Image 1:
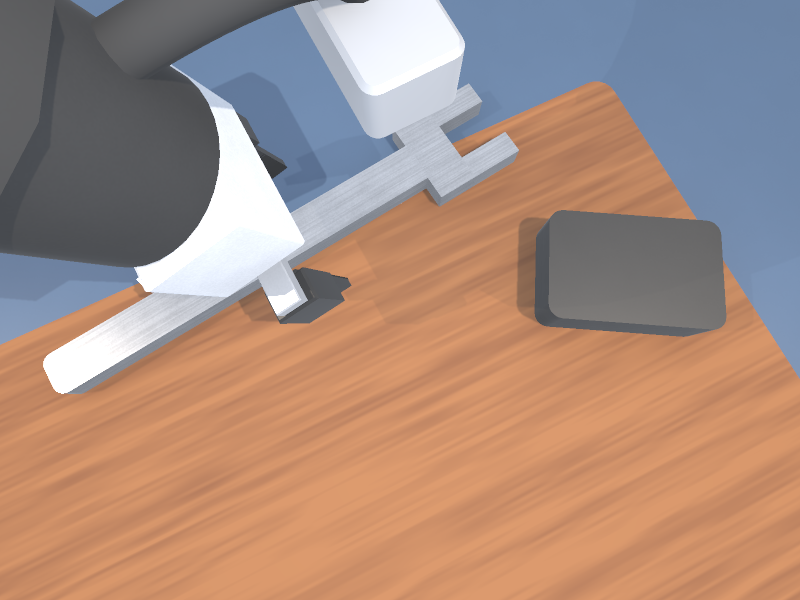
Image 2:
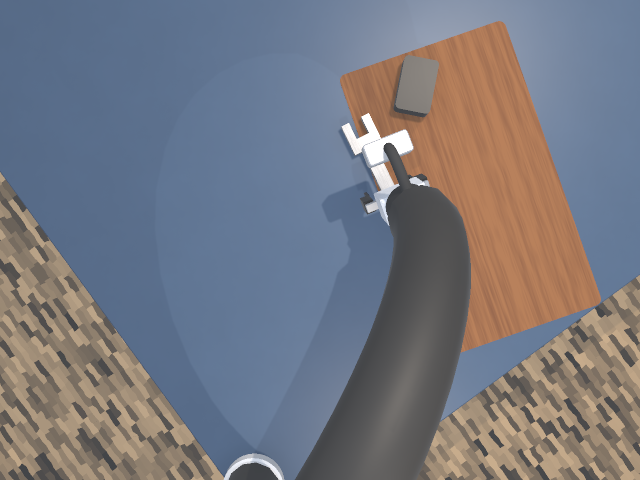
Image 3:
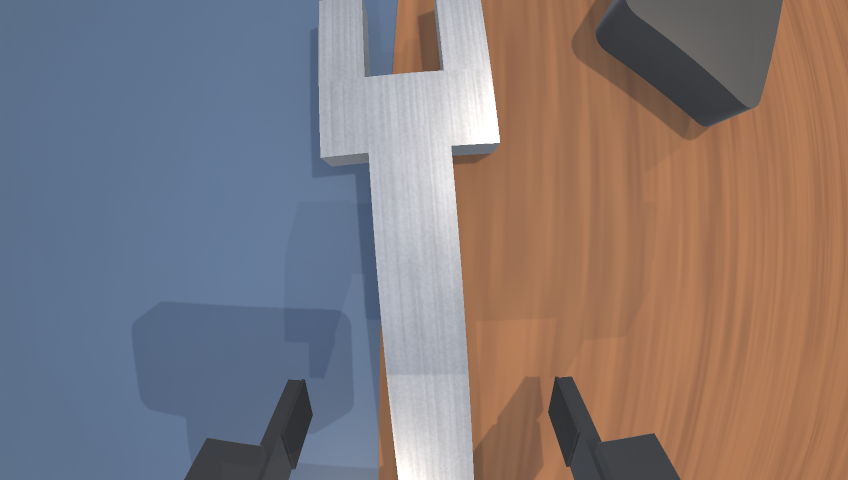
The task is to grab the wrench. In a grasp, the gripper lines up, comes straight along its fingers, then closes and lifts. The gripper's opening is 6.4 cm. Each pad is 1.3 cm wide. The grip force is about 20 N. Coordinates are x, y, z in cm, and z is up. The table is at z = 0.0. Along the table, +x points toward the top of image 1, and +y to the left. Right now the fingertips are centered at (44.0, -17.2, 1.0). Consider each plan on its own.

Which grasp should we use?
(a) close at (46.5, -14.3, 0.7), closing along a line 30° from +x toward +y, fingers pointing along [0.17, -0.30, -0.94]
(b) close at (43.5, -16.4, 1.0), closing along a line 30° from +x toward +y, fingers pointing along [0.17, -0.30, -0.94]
(b)

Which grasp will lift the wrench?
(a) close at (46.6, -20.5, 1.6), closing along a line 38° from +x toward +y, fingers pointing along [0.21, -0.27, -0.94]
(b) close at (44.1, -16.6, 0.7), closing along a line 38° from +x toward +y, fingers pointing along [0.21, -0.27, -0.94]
(b)

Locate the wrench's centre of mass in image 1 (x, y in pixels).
(307, 231)
